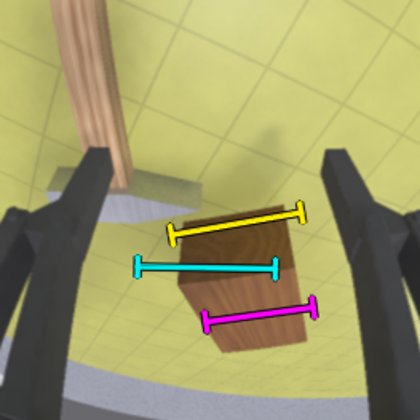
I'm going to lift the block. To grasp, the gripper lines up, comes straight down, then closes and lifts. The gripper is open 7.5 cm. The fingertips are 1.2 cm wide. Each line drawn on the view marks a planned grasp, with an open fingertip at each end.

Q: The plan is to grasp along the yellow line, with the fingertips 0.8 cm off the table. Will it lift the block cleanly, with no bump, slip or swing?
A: Yes.
